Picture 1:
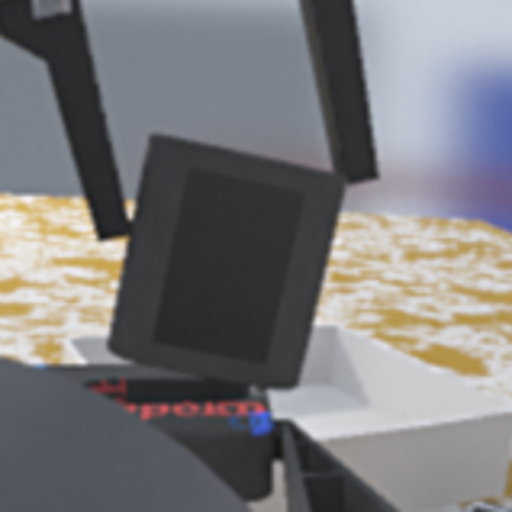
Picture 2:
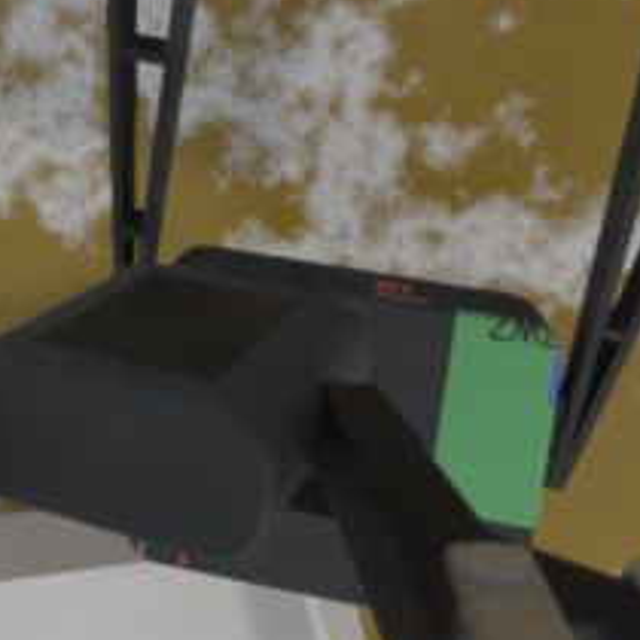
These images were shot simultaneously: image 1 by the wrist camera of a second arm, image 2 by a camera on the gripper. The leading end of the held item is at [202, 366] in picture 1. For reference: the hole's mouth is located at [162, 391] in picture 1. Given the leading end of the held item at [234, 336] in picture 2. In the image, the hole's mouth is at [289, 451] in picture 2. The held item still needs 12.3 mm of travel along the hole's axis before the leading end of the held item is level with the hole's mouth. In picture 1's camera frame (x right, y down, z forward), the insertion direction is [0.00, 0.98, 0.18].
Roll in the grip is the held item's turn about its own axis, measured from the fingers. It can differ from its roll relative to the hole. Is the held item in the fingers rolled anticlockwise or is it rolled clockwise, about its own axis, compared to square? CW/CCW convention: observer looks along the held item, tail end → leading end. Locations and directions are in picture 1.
Clockwise
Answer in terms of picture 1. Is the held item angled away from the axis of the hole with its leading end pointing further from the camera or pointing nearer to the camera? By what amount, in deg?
Nearer, 1 degree
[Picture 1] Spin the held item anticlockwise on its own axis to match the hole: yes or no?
No
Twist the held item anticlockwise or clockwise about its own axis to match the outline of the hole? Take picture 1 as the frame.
Clockwise
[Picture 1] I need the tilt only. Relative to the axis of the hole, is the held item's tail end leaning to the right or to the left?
Right
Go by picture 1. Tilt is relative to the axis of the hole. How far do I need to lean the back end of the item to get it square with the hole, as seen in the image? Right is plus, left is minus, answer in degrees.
-13°
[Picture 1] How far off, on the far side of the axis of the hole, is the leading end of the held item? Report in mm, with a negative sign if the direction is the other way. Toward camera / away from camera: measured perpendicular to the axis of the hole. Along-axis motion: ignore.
-21.2
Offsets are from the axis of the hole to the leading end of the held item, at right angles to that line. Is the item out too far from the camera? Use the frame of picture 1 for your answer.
No
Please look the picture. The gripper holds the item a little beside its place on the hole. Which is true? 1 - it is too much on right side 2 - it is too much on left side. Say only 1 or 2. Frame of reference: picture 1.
1
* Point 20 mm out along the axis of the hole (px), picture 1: [159, 307]
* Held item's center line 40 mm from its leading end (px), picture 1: [245, 172]
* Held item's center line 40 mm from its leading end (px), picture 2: [109, 439]
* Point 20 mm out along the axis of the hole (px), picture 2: [279, 510]
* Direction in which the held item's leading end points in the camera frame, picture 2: [0.39, -0.09, 0.92]
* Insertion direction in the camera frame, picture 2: [0.17, -0.09, 0.98]
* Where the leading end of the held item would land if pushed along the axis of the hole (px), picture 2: [244, 312]
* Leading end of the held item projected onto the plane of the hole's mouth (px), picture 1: [203, 422]
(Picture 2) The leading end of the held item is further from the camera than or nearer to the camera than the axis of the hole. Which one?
Nearer
